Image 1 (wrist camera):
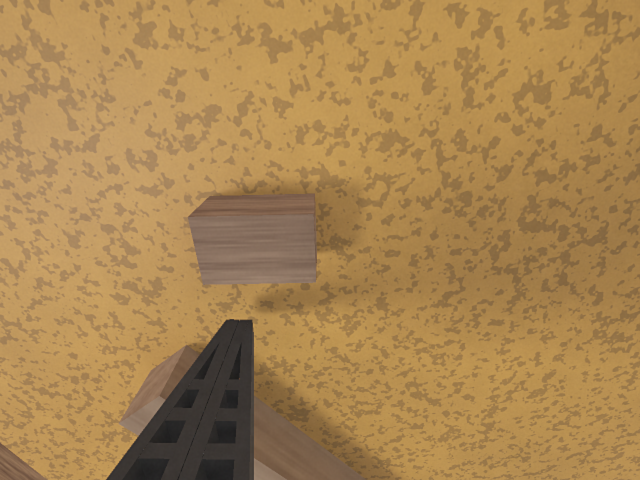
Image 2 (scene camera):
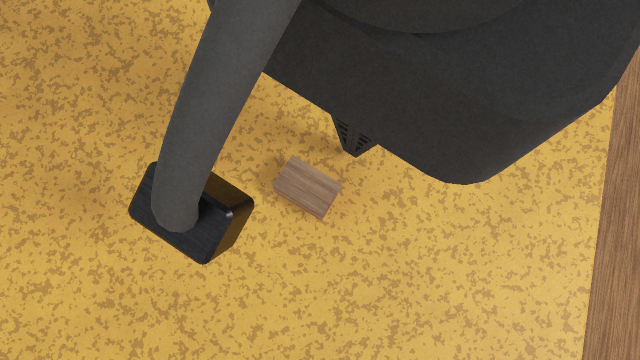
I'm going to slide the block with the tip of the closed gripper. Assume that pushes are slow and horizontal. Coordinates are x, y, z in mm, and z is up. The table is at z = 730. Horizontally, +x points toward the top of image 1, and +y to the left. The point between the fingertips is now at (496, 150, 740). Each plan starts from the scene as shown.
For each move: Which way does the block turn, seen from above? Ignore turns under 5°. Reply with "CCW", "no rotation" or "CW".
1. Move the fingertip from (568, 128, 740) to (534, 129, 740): CW
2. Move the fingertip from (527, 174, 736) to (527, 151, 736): no rotation
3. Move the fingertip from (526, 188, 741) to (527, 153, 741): no rotation
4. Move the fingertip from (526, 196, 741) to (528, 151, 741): no rotation
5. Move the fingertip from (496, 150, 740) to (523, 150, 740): CW
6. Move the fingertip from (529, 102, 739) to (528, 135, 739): no rotation
